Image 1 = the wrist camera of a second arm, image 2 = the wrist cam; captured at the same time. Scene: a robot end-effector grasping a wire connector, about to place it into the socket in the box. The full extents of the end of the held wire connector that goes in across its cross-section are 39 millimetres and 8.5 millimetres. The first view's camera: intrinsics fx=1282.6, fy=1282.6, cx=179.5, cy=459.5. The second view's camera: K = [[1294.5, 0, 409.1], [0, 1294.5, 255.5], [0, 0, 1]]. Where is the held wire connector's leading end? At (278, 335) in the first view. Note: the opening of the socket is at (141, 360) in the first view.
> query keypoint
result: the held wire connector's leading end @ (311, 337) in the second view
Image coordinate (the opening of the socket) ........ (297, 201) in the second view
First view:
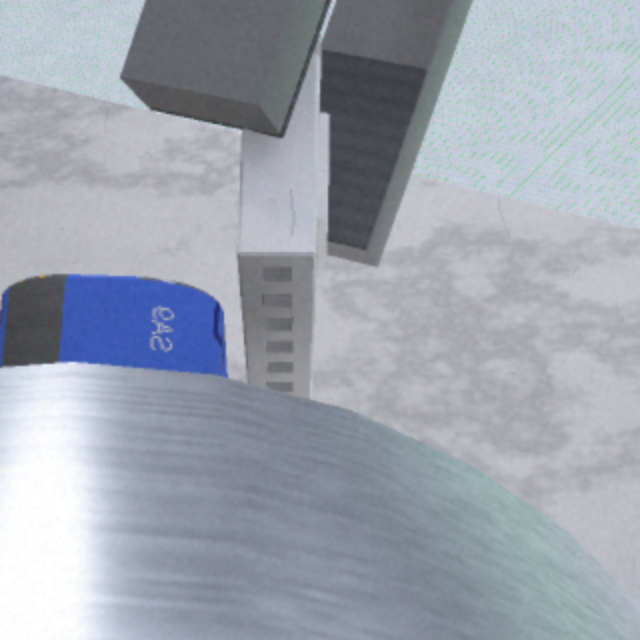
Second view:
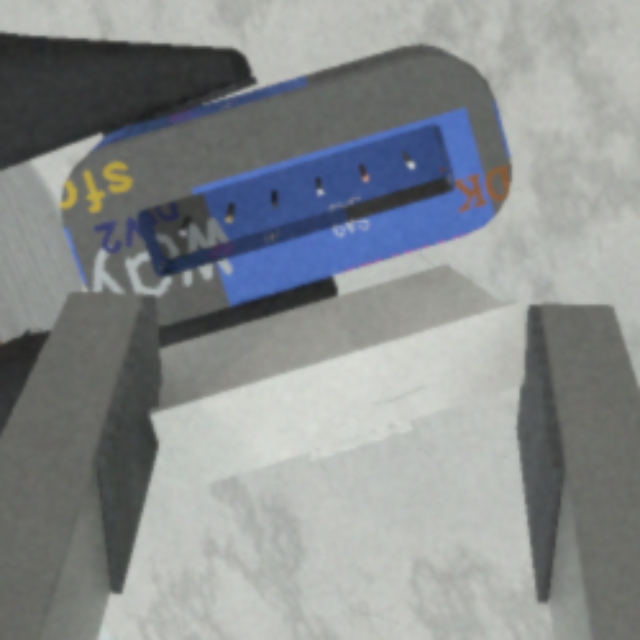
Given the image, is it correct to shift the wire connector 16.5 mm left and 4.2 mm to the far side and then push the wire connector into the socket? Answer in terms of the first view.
Not yet. Swing the wire connector's tail end 8 degrees to the near side, pivoting on its leading end. Turn it 2 degrees counterclockwise, as seen from its tail end. Then make that move, and push it straight in.
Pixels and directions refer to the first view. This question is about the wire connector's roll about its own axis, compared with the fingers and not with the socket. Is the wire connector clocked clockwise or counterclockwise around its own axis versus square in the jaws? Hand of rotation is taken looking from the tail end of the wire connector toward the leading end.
counterclockwise
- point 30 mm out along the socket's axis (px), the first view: (157, 138)
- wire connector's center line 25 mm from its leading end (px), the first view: (282, 159)
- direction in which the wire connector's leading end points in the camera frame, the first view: [-0.05, 0.93, -0.35]
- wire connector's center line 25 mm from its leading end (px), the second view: (345, 389)
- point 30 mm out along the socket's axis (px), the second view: (302, 252)
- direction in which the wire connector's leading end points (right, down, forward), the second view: [-0.22, -0.16, 0.96]
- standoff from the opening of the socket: 2.7 mm
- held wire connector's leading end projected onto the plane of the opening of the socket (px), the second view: (311, 331)
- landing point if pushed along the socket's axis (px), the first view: (277, 357)
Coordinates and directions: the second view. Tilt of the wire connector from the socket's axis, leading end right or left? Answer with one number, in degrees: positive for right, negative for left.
-7
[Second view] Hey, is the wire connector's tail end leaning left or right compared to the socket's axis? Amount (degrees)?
right, 7 degrees
